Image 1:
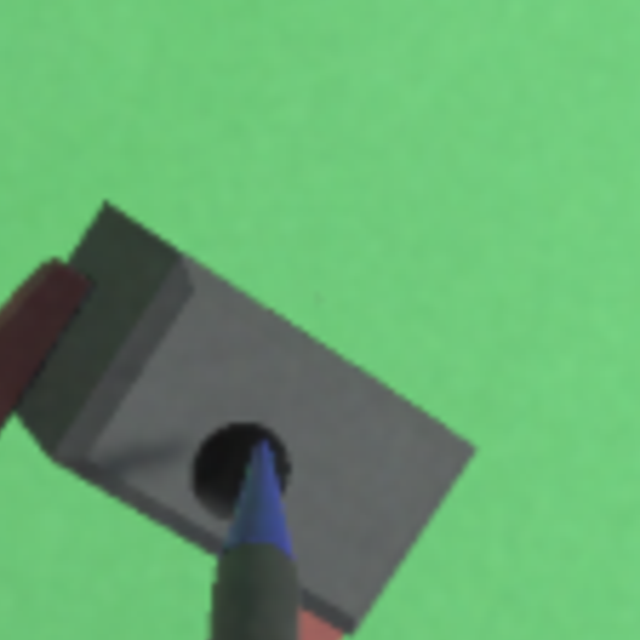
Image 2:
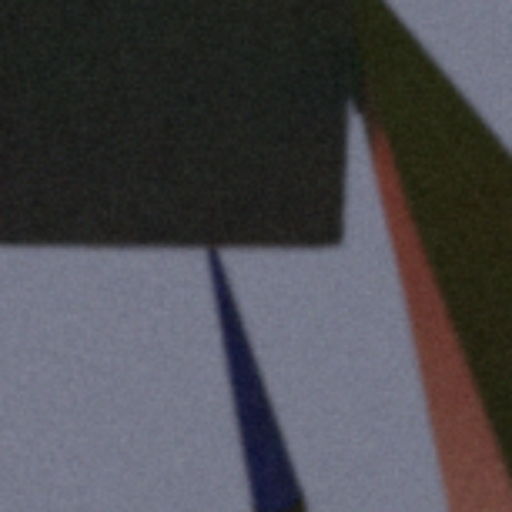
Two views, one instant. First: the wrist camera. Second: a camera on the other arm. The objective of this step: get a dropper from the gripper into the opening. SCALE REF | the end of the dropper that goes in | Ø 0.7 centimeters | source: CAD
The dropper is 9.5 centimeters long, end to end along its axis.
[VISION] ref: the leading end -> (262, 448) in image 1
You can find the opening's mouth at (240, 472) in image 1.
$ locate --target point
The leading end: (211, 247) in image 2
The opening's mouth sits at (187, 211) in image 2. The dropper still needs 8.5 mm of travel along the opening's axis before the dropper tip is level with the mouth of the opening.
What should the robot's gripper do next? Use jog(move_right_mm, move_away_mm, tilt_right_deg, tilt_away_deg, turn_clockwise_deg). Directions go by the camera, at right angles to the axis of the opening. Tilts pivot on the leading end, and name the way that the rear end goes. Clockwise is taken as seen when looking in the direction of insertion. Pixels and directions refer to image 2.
jog(-3.0, -3.9, -14, 12, 0)
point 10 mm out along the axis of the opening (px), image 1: (268, 499)
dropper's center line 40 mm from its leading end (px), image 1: (255, 595)
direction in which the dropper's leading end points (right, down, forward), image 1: [0.03, -0.36, 0.93]
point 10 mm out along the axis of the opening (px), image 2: (187, 277)
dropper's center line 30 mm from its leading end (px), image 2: (265, 456)
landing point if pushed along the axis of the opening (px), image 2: (211, 191)
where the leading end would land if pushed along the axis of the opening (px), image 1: (238, 427)

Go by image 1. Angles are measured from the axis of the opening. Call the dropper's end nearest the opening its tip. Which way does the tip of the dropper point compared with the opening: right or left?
Right

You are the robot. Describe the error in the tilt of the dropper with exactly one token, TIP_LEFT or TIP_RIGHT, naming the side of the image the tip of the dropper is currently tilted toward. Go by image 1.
TIP_RIGHT
